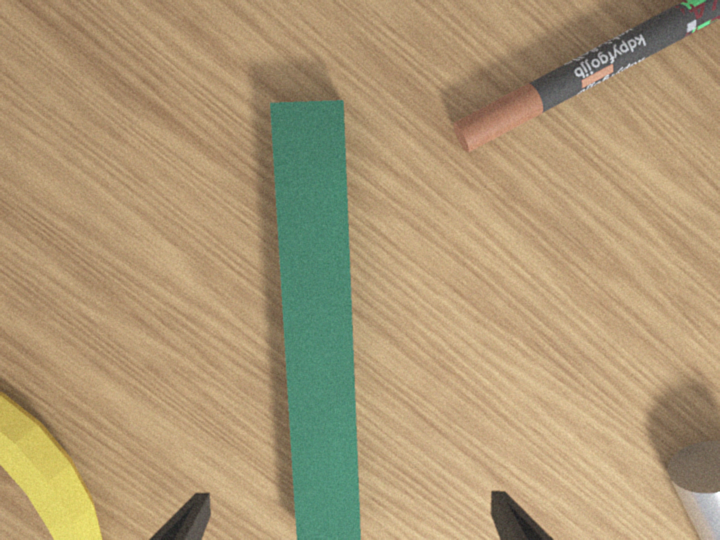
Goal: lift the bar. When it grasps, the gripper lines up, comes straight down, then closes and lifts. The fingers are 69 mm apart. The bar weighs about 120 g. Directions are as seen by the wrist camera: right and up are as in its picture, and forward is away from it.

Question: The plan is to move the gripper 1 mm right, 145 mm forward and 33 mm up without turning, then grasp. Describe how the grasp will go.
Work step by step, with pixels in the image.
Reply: Open fingertips: (291, 316) and (423, 316)
Their height above the table: 8 mm
Way in: a finger hits the bar at (283, 326).
Answer: A finger hits the bar on the way in.
